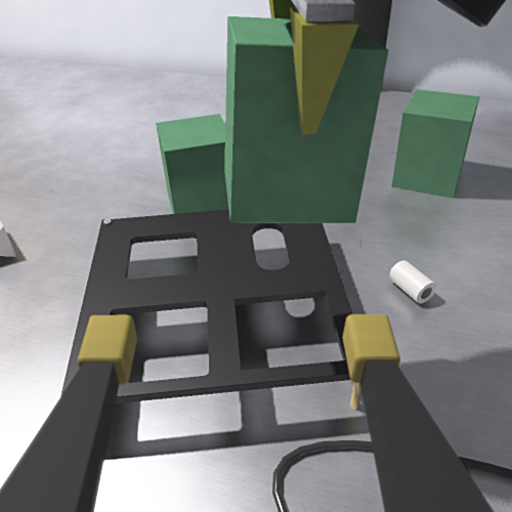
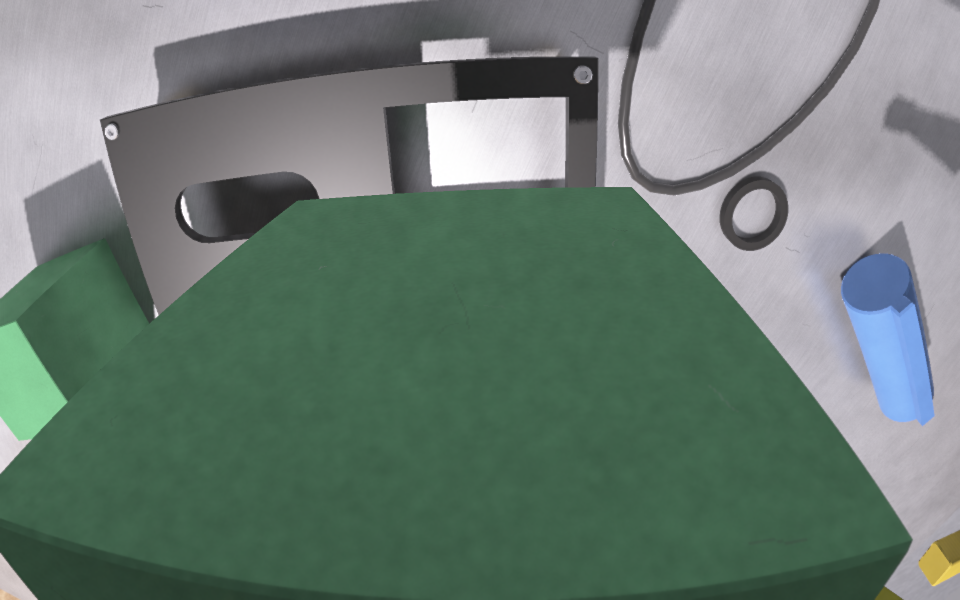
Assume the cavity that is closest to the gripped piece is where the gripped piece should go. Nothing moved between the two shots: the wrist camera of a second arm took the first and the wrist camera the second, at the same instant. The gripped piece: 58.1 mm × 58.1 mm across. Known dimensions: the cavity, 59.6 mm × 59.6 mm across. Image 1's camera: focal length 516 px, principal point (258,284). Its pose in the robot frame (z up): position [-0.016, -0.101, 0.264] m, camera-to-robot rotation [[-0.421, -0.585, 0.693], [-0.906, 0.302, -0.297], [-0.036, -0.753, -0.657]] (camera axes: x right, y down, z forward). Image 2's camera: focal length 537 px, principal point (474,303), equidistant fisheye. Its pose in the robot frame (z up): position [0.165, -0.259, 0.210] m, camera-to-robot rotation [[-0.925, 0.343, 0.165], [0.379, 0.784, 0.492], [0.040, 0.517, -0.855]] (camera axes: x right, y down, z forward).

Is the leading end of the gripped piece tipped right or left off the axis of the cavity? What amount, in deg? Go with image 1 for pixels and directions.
5° left
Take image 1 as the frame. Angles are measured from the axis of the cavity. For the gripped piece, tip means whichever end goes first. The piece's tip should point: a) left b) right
b
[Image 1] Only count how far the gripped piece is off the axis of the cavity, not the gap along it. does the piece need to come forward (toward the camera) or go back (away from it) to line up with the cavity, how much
forward, 6.5 mm
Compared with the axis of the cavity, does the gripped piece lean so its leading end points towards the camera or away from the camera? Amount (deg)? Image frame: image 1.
5° towards
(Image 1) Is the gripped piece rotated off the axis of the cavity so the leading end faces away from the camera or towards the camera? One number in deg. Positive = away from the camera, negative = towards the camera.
-5
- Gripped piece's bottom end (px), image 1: (285,194)
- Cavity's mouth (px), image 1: (286,327)
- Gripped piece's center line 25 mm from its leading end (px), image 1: (289,146)
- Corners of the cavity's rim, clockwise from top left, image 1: (234,298), (325,290), (345,360), (240,370)
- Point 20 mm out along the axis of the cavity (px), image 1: (286,303)
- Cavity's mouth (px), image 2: (480,187)
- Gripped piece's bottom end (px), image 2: (469,340)
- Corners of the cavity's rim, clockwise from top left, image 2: (383,107), (568,97), (566,261), (402,271)
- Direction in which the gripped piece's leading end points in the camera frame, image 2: [0.04, -0.43, 0.90]
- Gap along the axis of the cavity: 88.7 mm
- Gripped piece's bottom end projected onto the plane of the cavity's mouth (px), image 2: (461,187)
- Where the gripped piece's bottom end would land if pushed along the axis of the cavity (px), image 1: (285,319)
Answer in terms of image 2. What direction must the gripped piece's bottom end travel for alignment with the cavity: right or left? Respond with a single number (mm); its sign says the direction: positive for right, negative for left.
6.4
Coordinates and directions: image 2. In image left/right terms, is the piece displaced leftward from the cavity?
Yes
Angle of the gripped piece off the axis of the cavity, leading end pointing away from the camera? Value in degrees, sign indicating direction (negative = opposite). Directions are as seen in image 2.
6
